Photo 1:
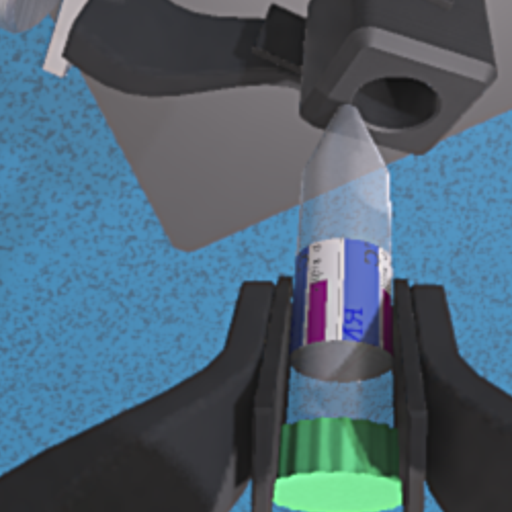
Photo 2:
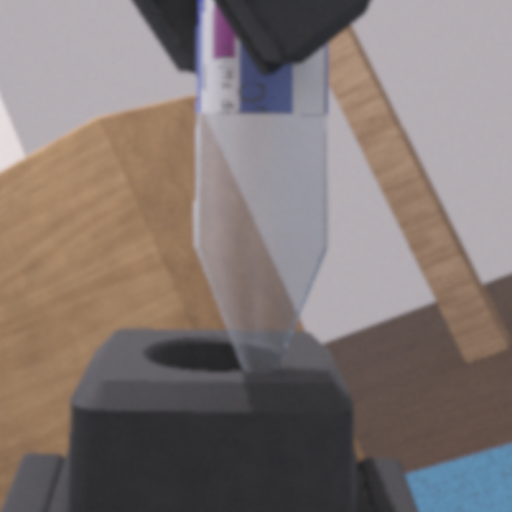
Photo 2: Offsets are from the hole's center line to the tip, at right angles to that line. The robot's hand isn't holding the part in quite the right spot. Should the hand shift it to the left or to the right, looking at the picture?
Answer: It should shift it to the left.

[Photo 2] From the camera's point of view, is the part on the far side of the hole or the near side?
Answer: The near side
